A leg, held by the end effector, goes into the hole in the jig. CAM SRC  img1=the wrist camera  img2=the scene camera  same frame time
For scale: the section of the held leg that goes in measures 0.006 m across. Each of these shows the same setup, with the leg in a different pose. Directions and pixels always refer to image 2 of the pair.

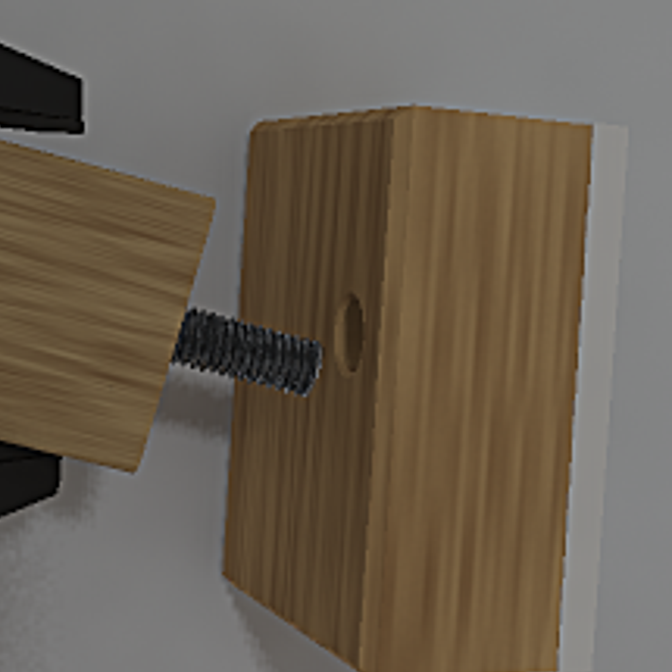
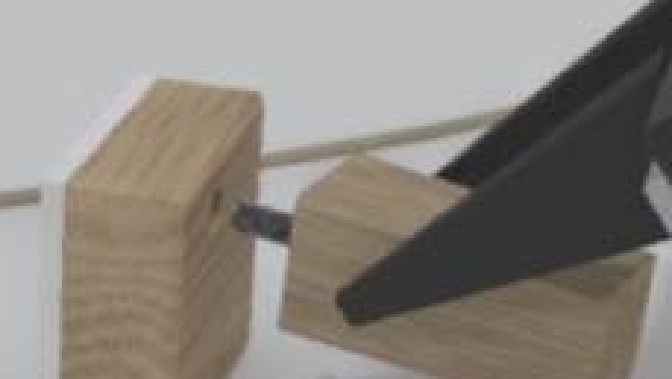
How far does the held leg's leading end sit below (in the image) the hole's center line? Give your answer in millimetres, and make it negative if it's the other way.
0
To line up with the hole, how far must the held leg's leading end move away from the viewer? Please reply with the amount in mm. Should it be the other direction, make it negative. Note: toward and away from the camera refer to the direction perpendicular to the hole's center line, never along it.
-4
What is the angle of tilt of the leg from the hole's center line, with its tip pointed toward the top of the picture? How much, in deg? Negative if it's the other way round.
+9.0
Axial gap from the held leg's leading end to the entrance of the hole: 3 mm

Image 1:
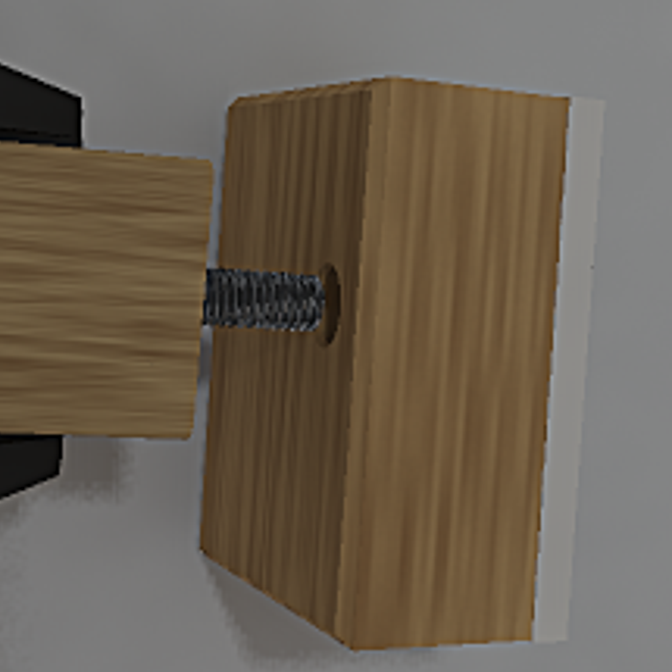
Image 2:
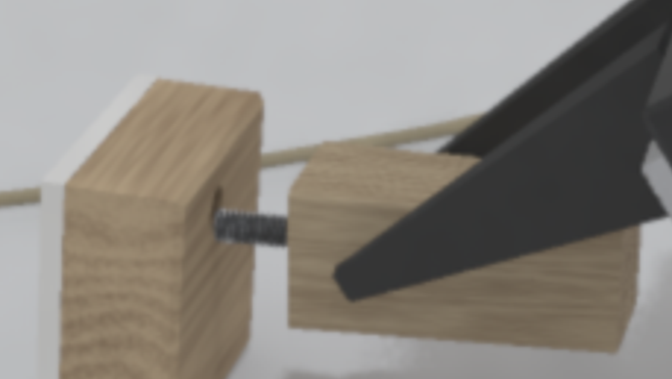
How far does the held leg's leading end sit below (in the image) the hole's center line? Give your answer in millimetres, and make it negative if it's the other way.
+3
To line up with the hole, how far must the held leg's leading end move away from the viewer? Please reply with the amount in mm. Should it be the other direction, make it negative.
-1
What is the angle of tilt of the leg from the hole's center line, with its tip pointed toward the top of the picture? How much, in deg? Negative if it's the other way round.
-2.8
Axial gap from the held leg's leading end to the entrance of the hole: 0 mm
